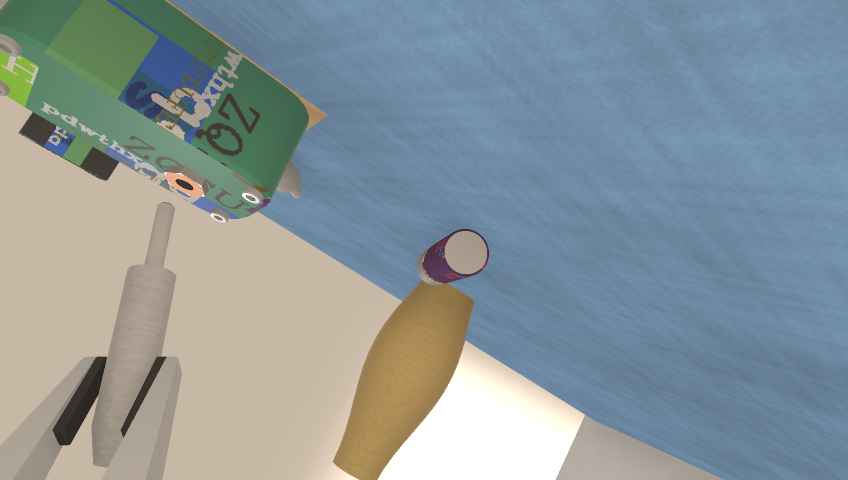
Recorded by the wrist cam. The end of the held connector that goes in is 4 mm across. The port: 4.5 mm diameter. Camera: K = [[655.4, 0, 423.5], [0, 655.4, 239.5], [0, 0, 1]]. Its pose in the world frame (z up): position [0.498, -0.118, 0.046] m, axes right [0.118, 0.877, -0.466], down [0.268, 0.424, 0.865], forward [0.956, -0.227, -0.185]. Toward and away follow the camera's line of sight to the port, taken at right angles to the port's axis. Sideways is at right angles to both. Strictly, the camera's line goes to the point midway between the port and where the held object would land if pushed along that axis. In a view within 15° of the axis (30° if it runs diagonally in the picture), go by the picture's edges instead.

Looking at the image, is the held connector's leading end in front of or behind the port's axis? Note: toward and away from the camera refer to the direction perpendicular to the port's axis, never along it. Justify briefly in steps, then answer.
Leading end at (166, 205), port at (184, 184)
Gap along the axis ≈ 5.5 mm
Pushed straight in, it lands at (177, 186)
Its miss has a component of 4.7 px away from the viewer
Scale that way ≈ 1.56 px/mm
Offset = 4.7 / 1.56 = 3.0 mm
=> Behind
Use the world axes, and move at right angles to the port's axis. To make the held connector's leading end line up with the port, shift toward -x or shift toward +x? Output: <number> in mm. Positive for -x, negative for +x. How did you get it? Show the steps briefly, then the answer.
Move to the right ≈ 1.2 mm, along [0.55, 0.84, -0.04]
Move away from the viewer ≈ -3.0 mm, along [0.81, -0.51, 0.30]
x: 1.2 × 0.55 + -3.0 × 0.81 = -1.8 mm
=> +1.8
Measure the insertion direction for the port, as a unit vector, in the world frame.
[0.23, -0.19, -0.95]
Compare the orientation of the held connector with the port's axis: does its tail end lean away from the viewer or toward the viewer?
Toward
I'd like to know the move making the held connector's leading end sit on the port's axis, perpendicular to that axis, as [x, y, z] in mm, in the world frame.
[-1.8, 2.6, -0.9]
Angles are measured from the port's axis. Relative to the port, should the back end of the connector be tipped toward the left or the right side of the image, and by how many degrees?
Toward the left side, 15 degrees
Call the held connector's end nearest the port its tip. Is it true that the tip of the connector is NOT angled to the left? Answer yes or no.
no
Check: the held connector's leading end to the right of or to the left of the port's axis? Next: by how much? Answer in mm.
Left, 1.2 mm
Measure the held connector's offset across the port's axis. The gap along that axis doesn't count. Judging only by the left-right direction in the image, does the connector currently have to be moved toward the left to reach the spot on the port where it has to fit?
No
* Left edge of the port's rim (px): (175, 179)
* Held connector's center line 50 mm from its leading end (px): (121, 418)
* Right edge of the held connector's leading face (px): (172, 206)
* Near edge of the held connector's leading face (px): (167, 202)
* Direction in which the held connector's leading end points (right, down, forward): [0.00, -0.89, 0.46]
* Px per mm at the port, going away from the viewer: 1.6
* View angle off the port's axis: 68°
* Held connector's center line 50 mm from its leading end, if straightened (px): (50, 407)
